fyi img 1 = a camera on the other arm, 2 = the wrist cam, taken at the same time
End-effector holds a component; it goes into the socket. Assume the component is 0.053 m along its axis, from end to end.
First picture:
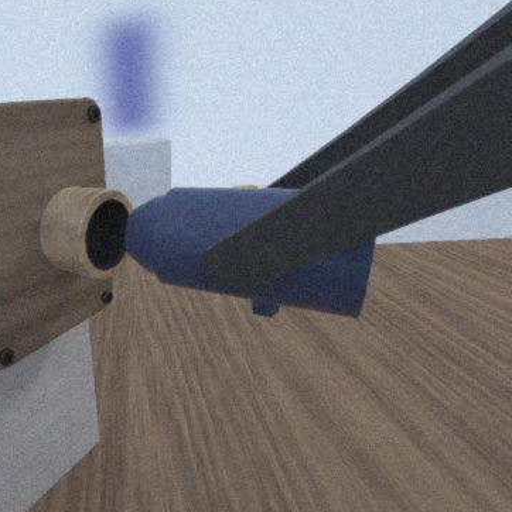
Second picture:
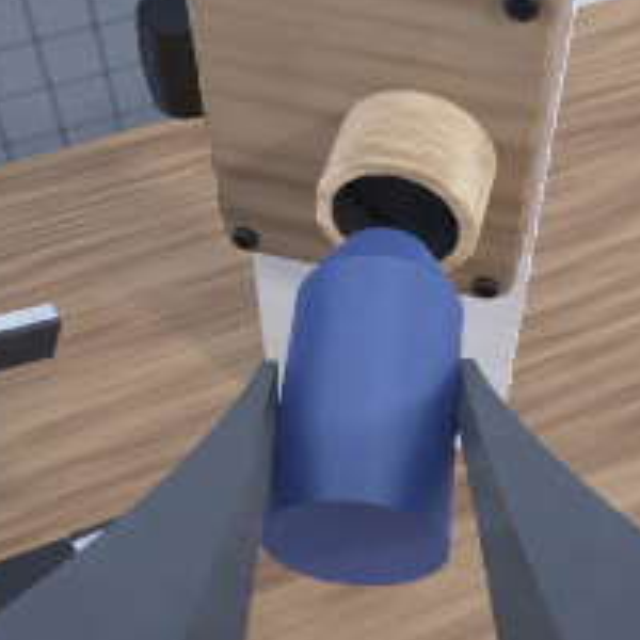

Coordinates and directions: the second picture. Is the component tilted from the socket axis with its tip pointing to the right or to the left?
left
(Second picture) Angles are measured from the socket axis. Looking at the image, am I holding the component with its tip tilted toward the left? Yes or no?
Yes
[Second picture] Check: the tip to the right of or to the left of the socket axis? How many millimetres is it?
0 mm
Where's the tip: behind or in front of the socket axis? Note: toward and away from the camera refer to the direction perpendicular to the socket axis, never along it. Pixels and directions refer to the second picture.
in front
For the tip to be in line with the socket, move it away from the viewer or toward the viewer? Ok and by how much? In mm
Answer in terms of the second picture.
2 mm away
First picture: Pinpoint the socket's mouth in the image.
(109, 235)
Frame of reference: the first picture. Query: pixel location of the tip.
(136, 232)
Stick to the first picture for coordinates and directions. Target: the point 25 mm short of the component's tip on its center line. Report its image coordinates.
(226, 241)
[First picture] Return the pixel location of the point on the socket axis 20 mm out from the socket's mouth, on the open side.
(166, 245)
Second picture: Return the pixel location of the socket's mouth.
(394, 222)
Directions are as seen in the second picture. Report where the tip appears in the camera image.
(385, 257)
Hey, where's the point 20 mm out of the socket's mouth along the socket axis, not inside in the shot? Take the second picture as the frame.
(365, 312)
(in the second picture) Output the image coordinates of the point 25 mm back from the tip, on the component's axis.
(371, 383)
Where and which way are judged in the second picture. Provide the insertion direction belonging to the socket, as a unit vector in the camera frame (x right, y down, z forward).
[0.23, -0.80, 0.55]
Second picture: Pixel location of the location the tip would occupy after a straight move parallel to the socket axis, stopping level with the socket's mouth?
(399, 215)
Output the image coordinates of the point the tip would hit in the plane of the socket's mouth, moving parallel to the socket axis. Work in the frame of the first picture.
(110, 228)
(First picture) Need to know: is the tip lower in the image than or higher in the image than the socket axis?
higher
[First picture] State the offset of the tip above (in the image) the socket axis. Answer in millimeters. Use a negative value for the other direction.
2
